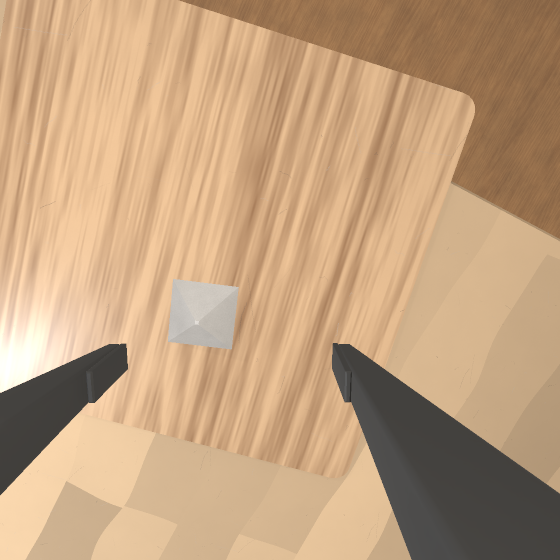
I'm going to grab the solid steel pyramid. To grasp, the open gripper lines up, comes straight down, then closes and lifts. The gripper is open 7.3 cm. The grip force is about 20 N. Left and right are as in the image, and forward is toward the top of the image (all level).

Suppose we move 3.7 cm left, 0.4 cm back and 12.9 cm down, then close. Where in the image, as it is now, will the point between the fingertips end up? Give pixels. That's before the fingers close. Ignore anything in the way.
(199, 295)

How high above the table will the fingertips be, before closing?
1.1 cm

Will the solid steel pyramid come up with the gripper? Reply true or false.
false
